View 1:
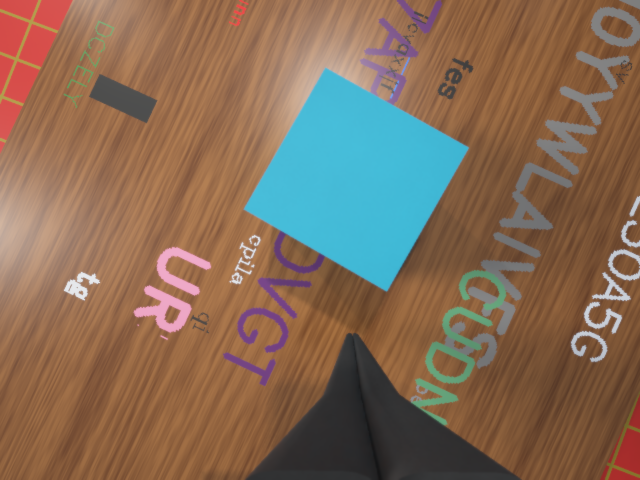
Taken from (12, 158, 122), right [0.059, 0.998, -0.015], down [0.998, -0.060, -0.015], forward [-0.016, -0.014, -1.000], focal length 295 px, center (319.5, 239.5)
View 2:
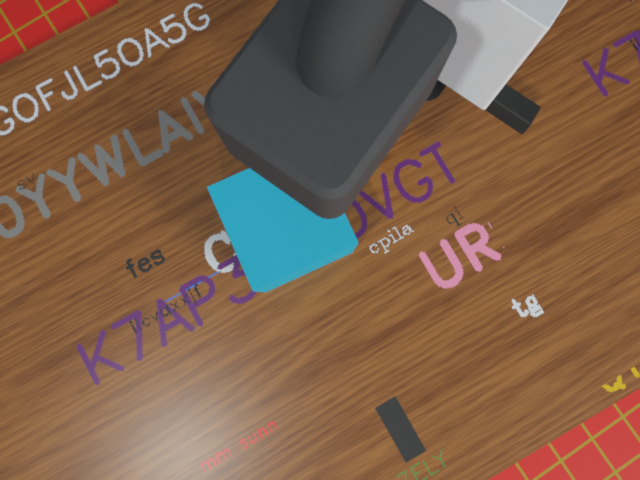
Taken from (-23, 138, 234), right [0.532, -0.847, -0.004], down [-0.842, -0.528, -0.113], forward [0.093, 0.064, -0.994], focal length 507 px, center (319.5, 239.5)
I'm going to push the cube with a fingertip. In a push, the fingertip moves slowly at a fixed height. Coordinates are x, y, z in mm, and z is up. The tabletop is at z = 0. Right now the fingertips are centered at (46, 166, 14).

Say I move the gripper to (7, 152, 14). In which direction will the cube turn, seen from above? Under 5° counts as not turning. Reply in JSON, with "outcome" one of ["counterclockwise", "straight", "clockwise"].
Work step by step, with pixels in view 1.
The push goes from (352, 336) to (304, 232).
In view 1, it goes mostly up.
The center of mass is at (349, 192). Projected to the push's height, it's at (347, 196).
The push's line passes left of the center of mass.
Pushing up, left of the center of mass, turns it clockwise.
Answer: {"outcome": "clockwise"}

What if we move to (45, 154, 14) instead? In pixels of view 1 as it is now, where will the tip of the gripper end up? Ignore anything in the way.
(319, 336)

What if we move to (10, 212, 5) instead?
(459, 229)
